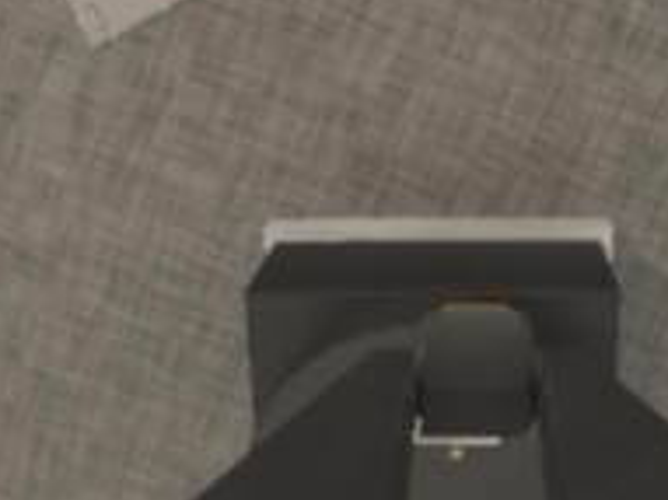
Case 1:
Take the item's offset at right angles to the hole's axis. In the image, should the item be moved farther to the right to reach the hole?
No
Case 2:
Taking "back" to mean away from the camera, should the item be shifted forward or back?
back
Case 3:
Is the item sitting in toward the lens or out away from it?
in
